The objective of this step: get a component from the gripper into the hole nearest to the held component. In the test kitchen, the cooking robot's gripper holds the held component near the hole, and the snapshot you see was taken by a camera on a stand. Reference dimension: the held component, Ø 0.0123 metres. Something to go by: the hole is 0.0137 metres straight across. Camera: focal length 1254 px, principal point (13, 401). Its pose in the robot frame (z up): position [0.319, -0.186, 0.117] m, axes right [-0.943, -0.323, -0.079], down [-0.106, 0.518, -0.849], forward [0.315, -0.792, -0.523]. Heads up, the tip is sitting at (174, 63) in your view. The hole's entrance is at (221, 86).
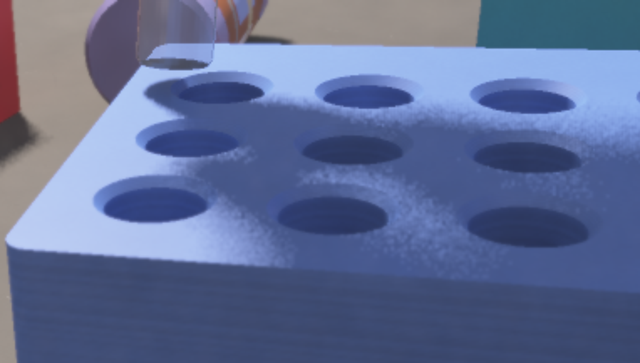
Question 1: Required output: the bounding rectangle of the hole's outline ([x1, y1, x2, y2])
[178, 73, 265, 100]

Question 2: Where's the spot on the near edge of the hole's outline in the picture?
(222, 100)

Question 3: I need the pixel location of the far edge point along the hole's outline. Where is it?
(220, 73)

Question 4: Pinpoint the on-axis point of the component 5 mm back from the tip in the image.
(176, 31)

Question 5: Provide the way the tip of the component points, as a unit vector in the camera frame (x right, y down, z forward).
[-0.01, 0.91, 0.42]

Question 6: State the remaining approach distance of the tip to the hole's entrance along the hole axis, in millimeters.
3 mm

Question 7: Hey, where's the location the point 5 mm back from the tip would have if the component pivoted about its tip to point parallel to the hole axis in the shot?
(173, 32)

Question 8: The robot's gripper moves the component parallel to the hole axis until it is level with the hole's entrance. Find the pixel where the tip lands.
(174, 84)

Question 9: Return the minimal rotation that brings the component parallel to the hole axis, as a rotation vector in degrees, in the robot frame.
[-8, 3, 0]

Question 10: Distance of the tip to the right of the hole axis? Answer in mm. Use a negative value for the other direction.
-8

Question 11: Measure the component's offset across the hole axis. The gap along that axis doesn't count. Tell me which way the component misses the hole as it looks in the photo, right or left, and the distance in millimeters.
Left, 8 millimeters

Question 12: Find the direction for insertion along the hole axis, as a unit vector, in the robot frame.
[0.00, 0.00, -1.00]

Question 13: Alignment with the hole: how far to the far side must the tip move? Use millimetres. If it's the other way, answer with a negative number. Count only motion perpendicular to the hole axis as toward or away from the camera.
-2

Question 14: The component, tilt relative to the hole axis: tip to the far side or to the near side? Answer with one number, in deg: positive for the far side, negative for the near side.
-7

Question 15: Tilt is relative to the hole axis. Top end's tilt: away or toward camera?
away

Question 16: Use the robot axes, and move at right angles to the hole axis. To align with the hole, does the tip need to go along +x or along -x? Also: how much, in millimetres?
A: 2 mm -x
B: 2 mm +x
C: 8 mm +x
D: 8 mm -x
D

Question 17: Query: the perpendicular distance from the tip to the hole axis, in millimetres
8

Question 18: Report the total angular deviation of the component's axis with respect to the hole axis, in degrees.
9
